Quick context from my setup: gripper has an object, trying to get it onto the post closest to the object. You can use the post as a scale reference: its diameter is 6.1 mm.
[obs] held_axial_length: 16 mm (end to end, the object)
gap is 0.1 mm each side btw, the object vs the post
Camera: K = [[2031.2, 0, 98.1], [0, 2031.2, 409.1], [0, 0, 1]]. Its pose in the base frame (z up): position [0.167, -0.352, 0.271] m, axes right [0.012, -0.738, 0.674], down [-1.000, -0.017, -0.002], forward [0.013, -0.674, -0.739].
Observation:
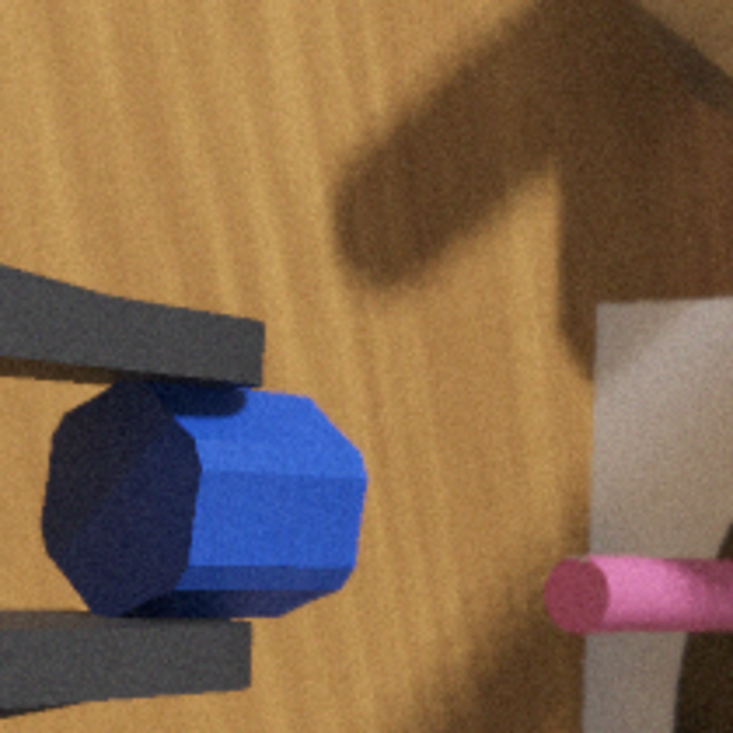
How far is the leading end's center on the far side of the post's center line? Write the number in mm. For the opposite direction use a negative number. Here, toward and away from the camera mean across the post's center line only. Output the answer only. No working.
0.6
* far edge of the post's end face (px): (544, 593)
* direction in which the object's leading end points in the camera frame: [0.74, 0.06, 0.67]
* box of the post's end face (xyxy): [544, 556, 609, 633]
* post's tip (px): (576, 594)
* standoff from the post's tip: 33.7 mm
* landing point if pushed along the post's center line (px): (571, 518)

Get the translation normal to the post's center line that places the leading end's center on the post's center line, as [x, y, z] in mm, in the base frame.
[-6.0, 0.3, 0.8]
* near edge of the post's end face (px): (609, 596)
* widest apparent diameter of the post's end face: 77 px
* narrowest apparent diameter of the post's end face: 65 px

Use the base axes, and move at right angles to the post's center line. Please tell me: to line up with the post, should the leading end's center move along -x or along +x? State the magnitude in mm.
-x, 6.0 mm
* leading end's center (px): (286, 505)

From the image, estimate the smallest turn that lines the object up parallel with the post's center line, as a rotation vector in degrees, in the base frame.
[0, 0, 0]
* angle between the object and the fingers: 0°
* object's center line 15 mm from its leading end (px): (127, 498)
